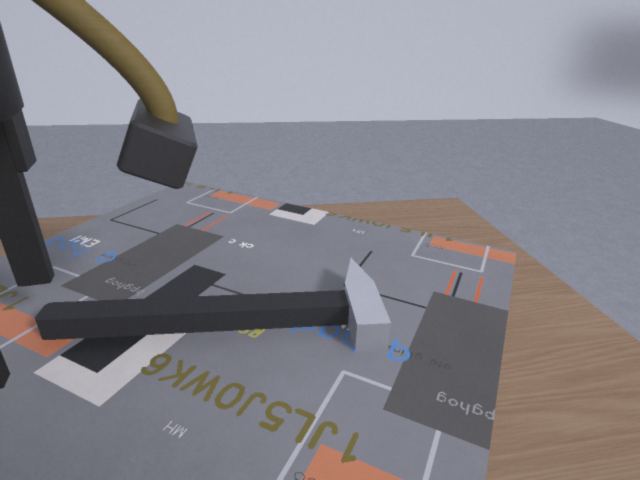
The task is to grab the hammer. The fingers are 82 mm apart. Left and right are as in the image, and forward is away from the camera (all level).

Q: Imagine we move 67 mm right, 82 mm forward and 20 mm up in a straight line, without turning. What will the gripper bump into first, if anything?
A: Nothing
